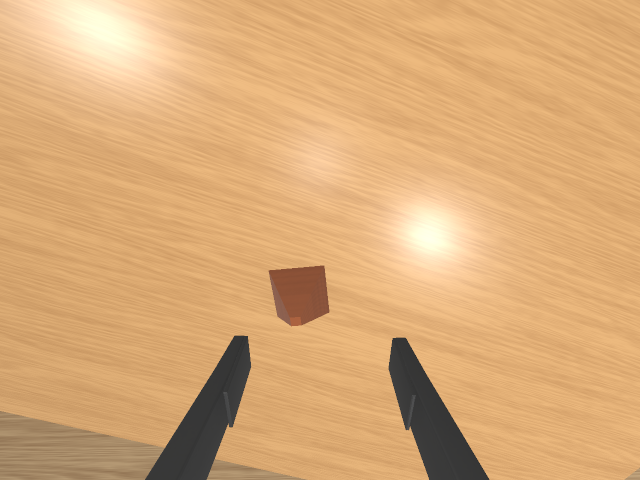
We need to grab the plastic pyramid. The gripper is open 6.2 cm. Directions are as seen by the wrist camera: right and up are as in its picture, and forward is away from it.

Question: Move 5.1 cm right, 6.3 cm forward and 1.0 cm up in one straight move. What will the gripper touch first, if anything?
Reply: The plastic pyramid

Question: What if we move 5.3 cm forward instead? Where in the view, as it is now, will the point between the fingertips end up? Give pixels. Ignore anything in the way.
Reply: (319, 317)

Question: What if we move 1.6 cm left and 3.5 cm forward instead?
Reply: (292, 326)

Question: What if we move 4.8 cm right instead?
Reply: (427, 352)

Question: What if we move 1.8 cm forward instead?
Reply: (319, 337)

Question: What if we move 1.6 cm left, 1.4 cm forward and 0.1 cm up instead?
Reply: (287, 337)
